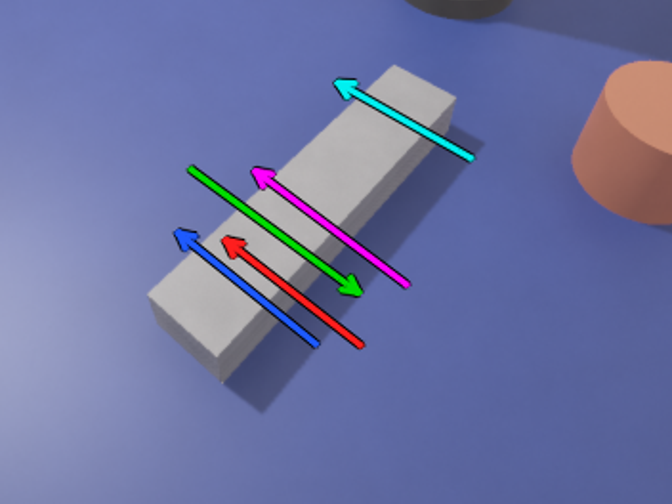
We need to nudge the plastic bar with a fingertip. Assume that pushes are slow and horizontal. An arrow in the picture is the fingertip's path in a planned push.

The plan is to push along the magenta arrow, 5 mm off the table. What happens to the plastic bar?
It slides, and turns clockwise by about 40° (seen from above).
